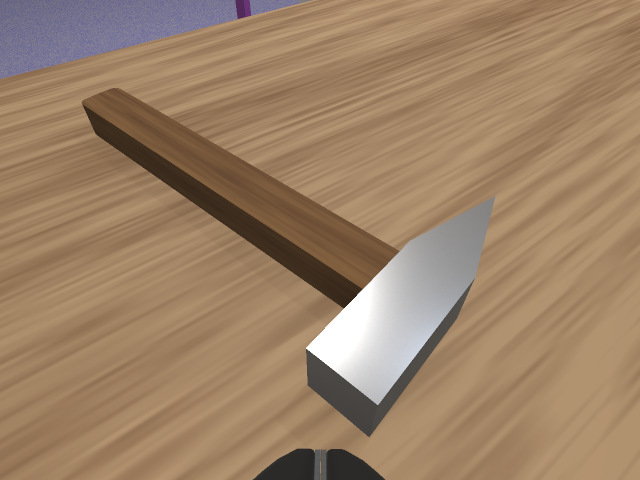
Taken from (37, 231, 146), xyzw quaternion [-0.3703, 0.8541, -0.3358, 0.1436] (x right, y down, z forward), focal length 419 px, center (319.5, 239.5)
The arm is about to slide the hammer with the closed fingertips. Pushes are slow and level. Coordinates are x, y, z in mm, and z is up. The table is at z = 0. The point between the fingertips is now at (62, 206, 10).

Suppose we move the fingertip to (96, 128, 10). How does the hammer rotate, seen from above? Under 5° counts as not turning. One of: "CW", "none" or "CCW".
CCW

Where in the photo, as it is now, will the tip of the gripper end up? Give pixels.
(399, 263)

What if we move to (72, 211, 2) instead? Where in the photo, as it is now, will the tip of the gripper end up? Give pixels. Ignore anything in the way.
(286, 460)

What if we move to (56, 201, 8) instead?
(346, 469)
